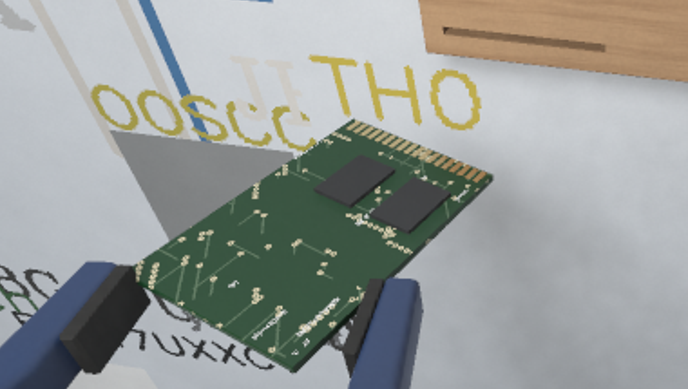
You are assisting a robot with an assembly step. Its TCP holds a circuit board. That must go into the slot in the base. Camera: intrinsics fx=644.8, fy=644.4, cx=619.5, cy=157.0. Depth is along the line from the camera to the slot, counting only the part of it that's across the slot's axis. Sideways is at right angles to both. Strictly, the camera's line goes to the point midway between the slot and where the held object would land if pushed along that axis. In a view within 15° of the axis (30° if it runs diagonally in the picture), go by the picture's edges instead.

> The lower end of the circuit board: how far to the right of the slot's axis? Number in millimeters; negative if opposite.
-6.8
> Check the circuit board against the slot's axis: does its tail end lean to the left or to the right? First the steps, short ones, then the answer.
Leading end at (421, 147)
50 mm back along its center line: (221, 306)
If it were straight, that would be at (302, 332)
The difference has a component of 86.4 px to the left
At about 6.55 px/mm, that's 86.4 / 6.55 = 13.2 mm
Its tail end leans asin(13.2 / 50) = 15° that way, so its leading end points to the right
So: left
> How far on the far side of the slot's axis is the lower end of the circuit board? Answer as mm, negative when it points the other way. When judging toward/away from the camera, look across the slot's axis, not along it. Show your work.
Leading end at (421, 147), slot at (523, 39)
Gap along the axis ≈ 23.4 mm
Pushed straight in, it lands at (457, 92)
Its miss has a component of 79.6 px further from the camera
Scale that way ≈ 3.41 px/mm
Offset = 79.6 / 3.41 = 23.3 mm
So: 23.3
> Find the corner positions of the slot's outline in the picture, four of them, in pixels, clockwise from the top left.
(442, 26), (605, 44), (605, 52), (443, 34)
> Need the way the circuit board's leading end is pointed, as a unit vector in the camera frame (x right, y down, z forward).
[0.43, -0.53, 0.73]
